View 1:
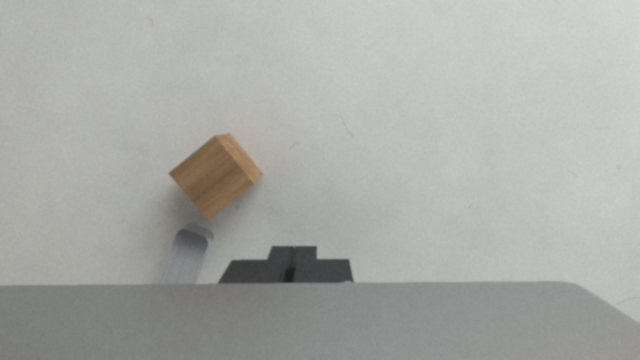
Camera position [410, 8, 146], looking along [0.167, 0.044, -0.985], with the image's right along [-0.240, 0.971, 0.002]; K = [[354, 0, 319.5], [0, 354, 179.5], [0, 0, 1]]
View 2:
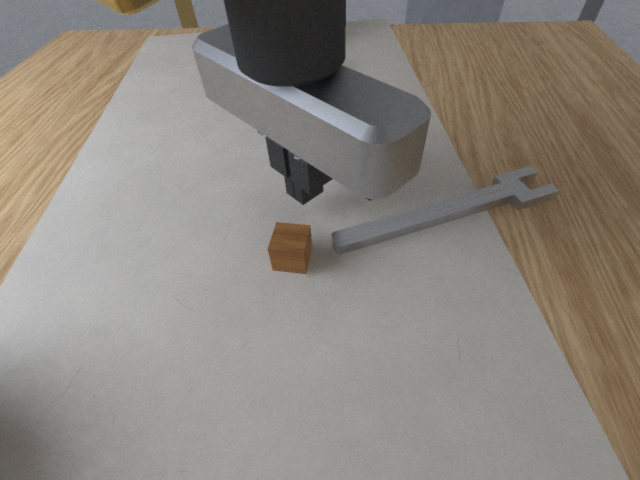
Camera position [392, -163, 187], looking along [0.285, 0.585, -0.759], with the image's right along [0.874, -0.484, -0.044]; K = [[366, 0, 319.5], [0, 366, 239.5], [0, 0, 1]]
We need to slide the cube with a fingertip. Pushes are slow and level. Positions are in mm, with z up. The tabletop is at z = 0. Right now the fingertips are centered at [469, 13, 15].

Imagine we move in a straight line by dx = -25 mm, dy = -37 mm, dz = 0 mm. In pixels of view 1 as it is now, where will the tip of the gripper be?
[214, 187]

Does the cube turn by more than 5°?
Yes

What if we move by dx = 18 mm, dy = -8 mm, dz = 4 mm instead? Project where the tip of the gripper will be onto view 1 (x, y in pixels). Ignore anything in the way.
[263, 312]

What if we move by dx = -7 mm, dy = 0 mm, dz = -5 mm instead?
[299, 247]
